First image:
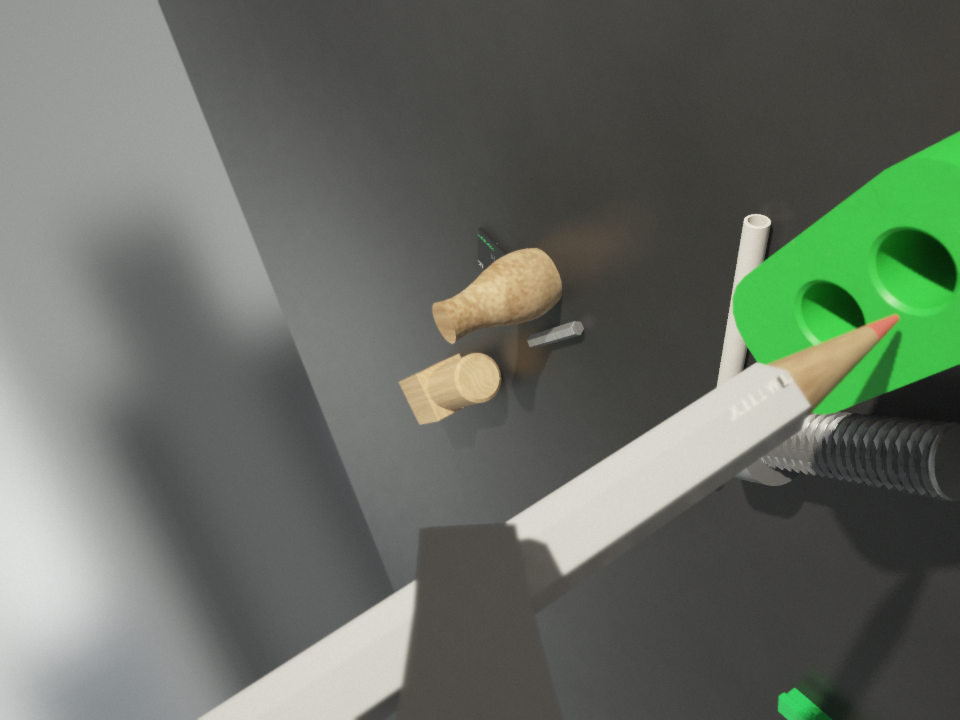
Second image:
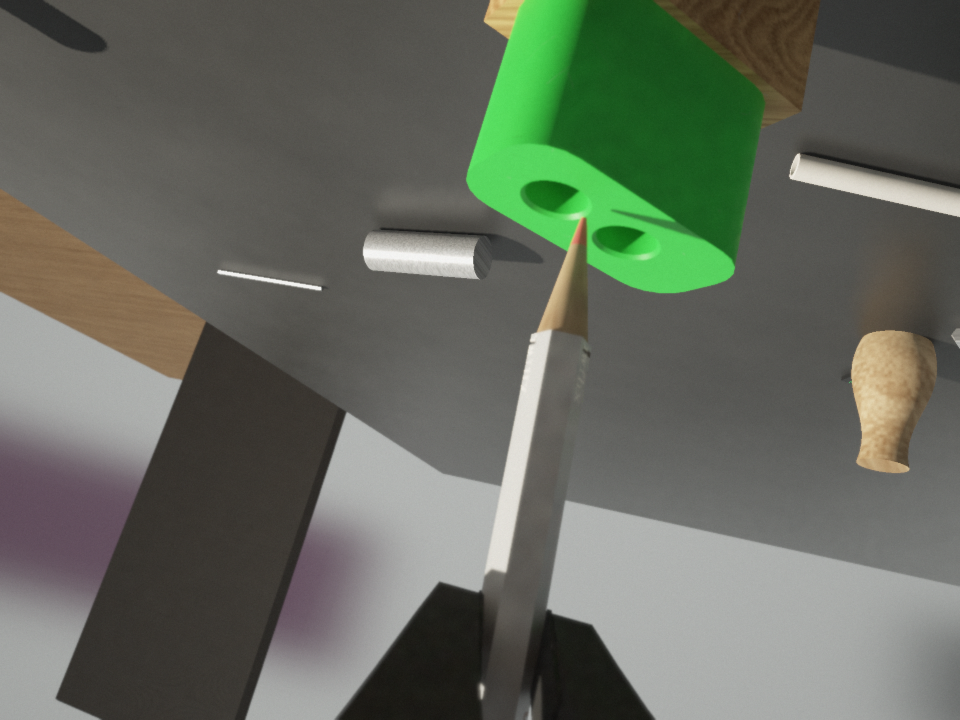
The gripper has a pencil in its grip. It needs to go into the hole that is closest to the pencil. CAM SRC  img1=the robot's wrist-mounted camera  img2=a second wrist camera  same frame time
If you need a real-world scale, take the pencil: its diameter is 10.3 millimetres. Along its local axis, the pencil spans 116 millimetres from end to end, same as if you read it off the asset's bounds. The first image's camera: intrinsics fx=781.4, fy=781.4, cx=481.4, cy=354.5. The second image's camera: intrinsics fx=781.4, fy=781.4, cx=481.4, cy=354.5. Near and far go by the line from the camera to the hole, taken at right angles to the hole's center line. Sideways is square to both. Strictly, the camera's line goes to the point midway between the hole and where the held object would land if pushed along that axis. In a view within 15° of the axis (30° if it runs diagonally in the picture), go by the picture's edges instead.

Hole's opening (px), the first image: (911, 271)
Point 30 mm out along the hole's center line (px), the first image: (758, 363)
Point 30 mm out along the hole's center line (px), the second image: (514, 354)
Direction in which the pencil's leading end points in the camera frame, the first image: [0.83, -0.46, 0.32]
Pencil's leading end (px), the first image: (896, 317)
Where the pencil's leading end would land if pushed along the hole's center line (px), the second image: (587, 204)
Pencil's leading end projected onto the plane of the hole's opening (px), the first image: (909, 309)
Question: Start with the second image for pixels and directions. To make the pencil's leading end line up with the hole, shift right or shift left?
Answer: Left
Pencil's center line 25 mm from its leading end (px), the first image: (768, 402)
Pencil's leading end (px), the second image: (584, 218)
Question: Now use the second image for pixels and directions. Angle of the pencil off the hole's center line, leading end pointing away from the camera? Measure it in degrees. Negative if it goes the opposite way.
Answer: -1
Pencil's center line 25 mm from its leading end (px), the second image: (559, 351)
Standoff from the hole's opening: 3 mm
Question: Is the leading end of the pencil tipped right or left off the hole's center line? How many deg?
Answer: 4° left
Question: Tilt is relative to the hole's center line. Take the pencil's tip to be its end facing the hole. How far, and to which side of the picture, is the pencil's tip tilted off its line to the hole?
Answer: 4° to the left
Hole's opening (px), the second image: (555, 200)
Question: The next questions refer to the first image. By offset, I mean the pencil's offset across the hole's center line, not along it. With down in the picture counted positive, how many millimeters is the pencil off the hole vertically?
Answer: 4 mm
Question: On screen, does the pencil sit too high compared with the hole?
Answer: No
